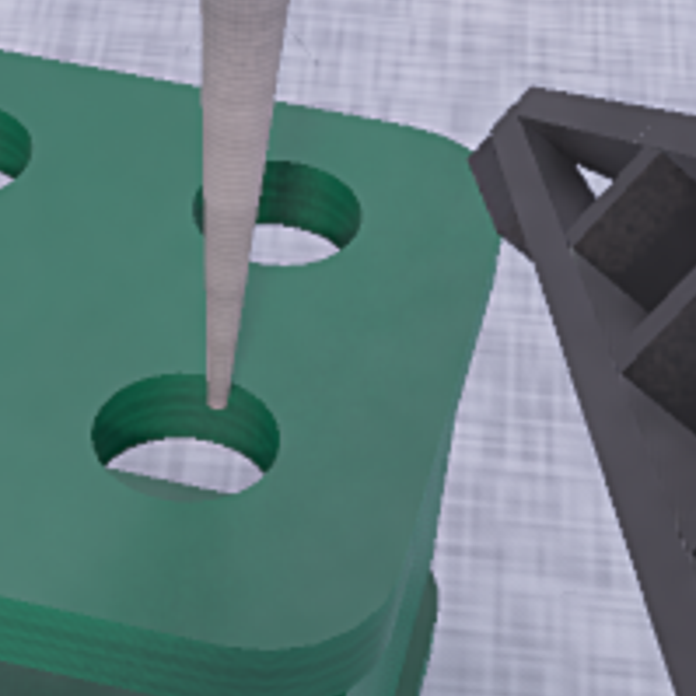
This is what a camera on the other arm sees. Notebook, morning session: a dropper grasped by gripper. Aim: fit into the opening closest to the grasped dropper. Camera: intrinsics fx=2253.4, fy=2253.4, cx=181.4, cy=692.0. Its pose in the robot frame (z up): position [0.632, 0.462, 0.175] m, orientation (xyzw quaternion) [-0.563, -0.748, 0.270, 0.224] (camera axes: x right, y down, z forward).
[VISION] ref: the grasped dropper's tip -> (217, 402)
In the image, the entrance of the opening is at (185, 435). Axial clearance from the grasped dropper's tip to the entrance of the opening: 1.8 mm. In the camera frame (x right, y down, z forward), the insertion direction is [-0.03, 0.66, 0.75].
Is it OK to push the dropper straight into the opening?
Yes. It's lined up and straight, so guide it straight in.
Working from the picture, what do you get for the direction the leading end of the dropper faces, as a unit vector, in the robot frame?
[-0.02, -0.01, -1.00]
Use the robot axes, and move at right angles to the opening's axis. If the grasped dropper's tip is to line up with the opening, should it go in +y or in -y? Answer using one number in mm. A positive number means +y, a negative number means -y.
-1.8
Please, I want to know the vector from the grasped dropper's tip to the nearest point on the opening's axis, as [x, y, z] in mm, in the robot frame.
[2.5, -1.8, 0.0]
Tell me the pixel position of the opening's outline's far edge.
(189, 373)
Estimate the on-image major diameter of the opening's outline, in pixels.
188 px
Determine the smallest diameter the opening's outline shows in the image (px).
127 px
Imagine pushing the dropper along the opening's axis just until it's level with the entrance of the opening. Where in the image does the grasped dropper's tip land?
(216, 419)
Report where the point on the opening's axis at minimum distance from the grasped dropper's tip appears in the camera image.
(186, 418)
